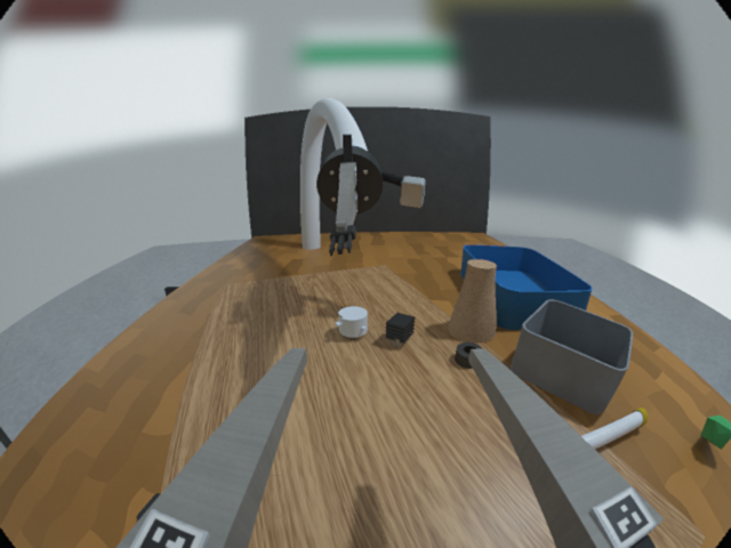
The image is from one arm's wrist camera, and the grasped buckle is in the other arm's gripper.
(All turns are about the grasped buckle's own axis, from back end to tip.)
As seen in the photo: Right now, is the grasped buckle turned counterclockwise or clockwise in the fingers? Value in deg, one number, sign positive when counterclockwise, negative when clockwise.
+10
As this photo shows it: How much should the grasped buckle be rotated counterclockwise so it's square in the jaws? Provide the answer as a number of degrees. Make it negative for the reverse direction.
-10
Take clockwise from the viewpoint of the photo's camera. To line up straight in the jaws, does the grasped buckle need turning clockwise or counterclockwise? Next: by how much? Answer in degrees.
Clockwise, 10°
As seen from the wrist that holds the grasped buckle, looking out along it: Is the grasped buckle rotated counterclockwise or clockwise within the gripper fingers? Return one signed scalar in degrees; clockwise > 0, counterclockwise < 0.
+10
